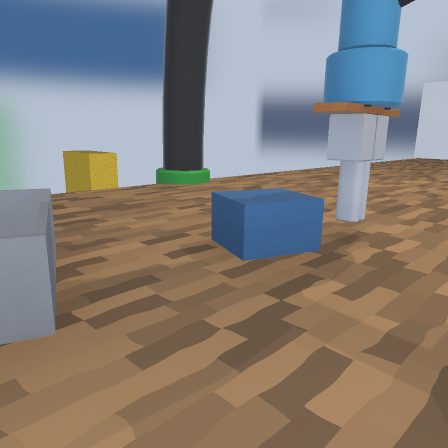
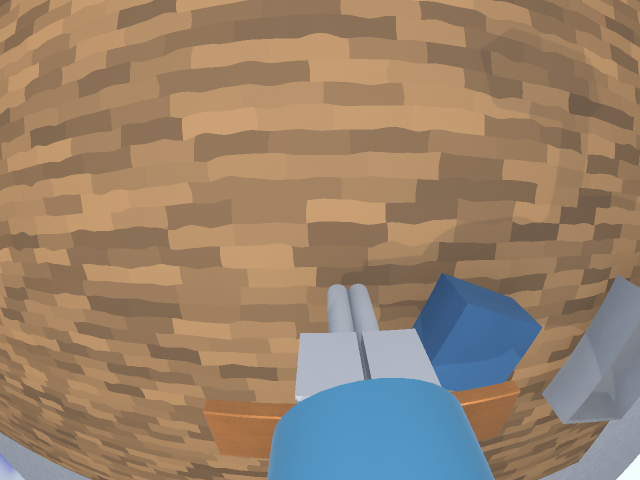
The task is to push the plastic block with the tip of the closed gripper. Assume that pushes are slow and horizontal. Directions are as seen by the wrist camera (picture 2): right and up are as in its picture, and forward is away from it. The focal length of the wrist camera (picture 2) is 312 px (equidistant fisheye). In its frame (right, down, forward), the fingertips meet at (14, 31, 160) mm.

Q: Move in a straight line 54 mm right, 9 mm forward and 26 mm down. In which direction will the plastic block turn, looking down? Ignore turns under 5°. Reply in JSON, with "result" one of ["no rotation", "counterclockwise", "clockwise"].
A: {"result": "counterclockwise"}
